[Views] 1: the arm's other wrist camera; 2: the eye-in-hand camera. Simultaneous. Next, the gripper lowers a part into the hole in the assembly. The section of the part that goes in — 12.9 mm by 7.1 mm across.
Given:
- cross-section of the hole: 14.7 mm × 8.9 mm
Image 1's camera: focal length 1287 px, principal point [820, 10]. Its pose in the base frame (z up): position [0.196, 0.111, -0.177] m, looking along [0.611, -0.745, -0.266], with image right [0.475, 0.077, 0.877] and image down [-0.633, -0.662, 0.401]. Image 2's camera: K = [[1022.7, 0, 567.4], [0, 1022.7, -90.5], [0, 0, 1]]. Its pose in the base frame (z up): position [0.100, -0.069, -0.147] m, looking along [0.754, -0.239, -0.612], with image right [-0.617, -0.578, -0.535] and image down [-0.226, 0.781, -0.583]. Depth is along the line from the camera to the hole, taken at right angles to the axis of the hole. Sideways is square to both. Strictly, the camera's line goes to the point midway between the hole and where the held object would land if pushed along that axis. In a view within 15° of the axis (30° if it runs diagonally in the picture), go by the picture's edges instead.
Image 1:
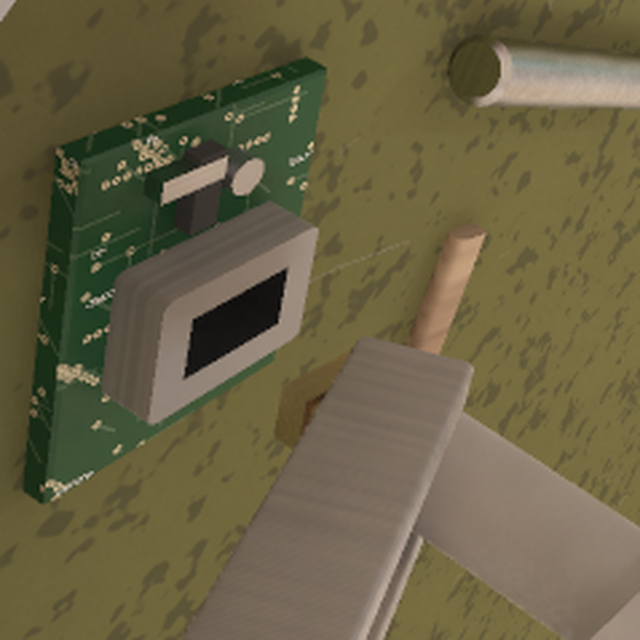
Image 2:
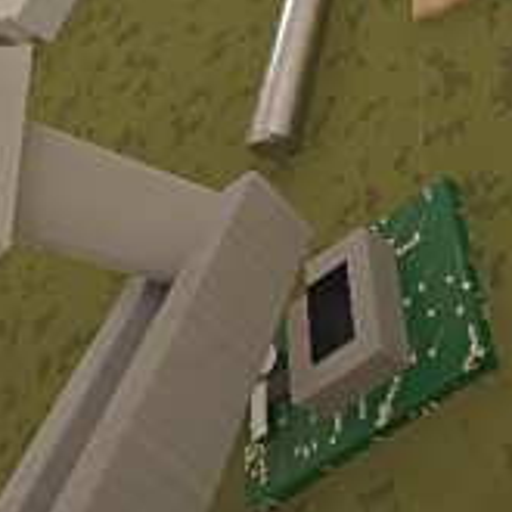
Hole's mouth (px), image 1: [237, 321]
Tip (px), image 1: [320, 386]
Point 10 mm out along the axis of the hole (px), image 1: [301, 360]
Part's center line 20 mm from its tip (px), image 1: [443, 471]
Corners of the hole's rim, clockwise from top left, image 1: [192, 319], [288, 266], [278, 323], [183, 380]
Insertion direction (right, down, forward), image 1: [-0.88, -0.40, 0.27]
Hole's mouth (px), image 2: [329, 311]
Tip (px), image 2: [287, 268]
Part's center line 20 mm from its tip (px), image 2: [183, 233]
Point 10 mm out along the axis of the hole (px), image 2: [286, 289]
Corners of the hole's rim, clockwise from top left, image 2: [305, 286], [346, 259], [355, 338], [311, 367]
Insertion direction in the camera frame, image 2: [0.53, 0.58, 0.61]
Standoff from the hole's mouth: 12.7 mm
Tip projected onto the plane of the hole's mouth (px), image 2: [342, 297]
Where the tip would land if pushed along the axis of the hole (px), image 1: [240, 337]

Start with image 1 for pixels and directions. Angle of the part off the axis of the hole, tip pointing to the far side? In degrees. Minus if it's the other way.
6

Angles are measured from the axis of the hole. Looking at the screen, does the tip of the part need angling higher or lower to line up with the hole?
Lower

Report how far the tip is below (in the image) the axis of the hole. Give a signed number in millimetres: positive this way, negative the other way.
1.3

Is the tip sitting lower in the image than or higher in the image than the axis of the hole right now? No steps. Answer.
Lower

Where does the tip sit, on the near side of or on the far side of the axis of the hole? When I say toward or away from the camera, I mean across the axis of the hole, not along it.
Far side

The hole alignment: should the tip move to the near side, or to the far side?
Near side
